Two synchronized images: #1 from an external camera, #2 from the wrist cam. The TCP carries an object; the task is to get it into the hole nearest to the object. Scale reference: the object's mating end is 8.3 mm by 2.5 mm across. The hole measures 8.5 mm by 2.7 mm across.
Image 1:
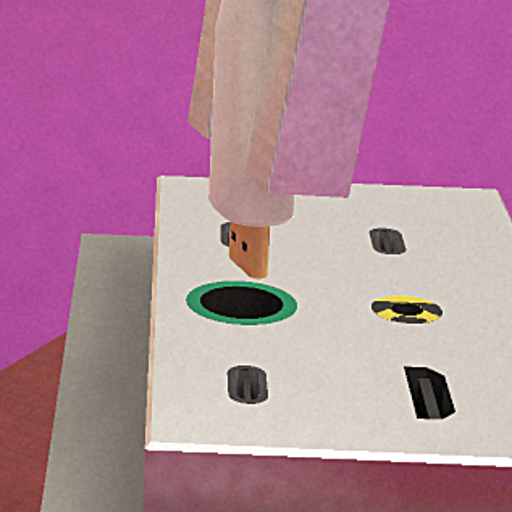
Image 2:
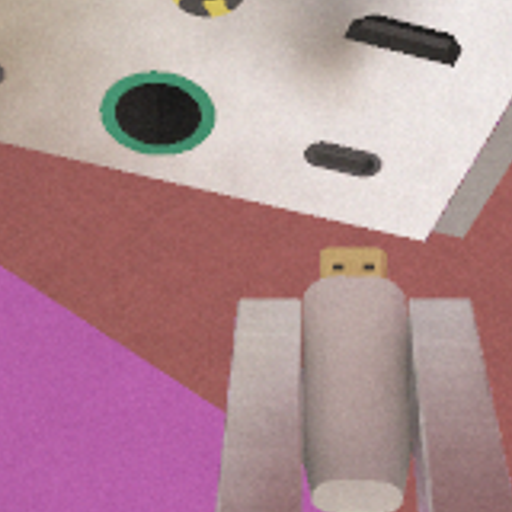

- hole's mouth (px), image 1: (247, 384)
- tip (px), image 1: (247, 267)
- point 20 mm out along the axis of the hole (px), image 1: (255, 226)
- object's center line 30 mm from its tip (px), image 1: (259, 18)
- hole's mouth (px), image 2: (343, 159)
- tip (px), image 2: (353, 253)
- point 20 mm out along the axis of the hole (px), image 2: (347, 277)
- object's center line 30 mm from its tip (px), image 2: (356, 462)
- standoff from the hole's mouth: 15.3 mm
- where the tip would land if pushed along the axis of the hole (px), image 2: (349, 164)
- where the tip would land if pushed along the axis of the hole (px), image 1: (242, 388)
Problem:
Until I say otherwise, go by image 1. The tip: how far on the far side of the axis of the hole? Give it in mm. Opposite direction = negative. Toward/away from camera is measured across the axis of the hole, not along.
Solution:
-1.1
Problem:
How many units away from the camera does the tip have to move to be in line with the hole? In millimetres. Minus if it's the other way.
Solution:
1.1
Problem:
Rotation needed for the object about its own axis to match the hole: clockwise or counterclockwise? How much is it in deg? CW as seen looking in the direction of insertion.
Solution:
clockwise, 19°
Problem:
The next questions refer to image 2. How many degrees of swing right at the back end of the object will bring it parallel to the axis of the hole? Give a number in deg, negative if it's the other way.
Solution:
1
